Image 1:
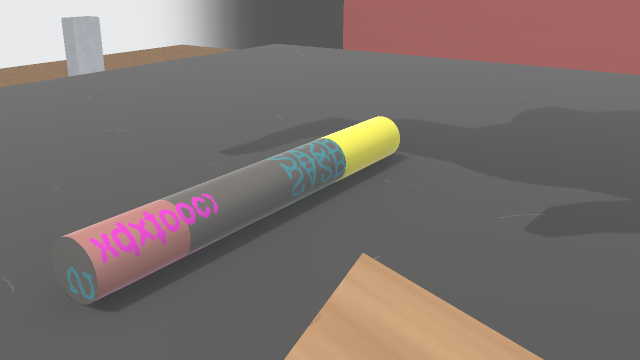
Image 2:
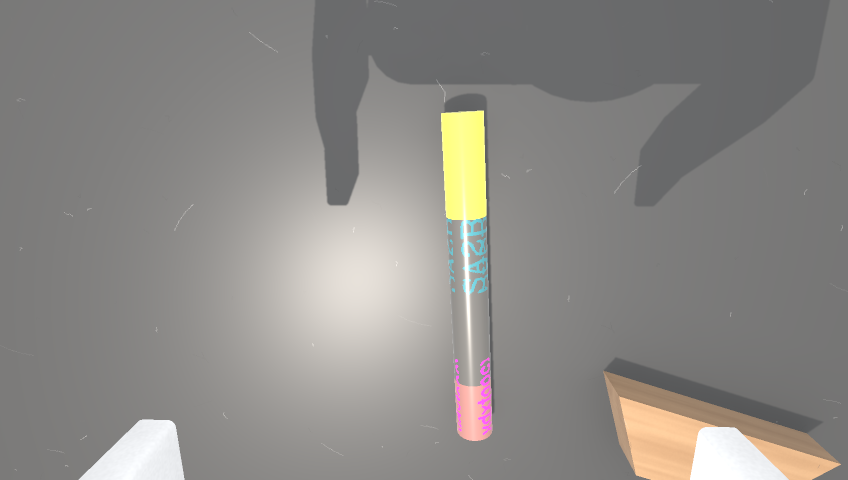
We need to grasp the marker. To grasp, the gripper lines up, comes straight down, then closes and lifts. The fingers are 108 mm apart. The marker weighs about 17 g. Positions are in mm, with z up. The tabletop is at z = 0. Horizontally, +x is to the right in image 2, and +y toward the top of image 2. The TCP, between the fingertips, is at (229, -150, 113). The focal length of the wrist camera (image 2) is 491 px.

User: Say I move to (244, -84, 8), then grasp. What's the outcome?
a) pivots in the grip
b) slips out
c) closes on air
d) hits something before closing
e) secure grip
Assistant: e

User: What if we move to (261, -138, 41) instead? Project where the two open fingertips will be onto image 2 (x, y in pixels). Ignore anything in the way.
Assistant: (371, 288) and (687, 291)

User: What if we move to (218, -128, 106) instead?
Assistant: (132, 354) and (636, 359)
